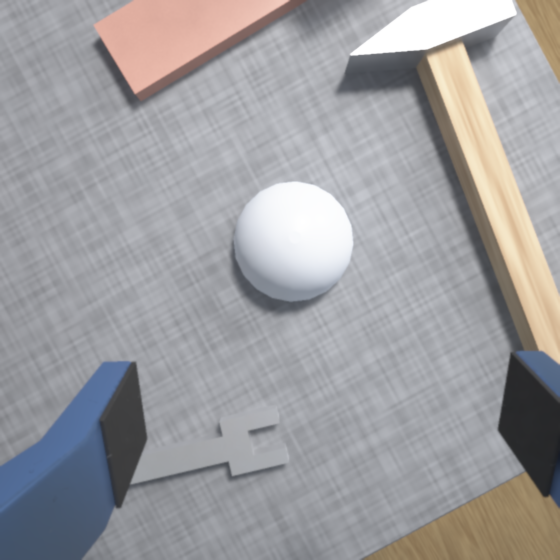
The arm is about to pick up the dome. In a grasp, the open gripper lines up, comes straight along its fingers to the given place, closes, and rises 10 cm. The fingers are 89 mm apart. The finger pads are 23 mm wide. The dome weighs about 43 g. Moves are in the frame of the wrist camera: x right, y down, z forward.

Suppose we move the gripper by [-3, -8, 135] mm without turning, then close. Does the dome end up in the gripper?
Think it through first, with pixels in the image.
Open fingertips: [211, 320] and [377, 316]
Their height above the table: 8 mm
Way in: clear.
Between the pads: nothing. They close 1 mm short of it.
Answer: No
